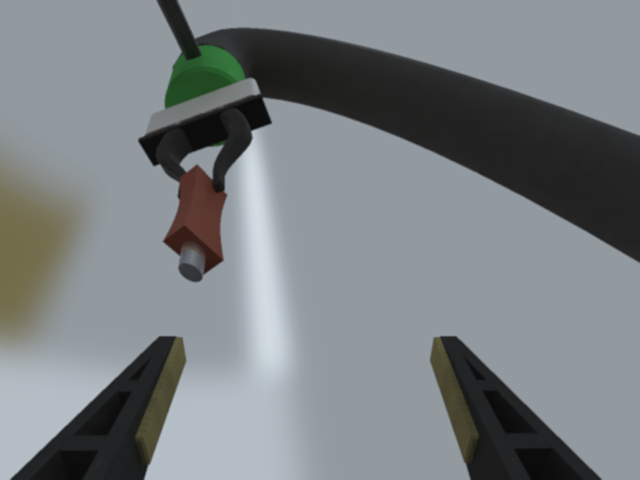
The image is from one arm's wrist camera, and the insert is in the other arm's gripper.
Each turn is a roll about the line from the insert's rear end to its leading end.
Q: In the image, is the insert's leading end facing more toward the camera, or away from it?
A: Toward
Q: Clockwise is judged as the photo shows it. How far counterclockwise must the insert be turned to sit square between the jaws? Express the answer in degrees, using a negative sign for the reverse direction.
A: -18.1
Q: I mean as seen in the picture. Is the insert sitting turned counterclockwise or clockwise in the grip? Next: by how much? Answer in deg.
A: 18.1° counterclockwise
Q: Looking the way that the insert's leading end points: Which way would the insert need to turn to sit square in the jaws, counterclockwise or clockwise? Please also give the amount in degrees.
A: 18.1° counterclockwise
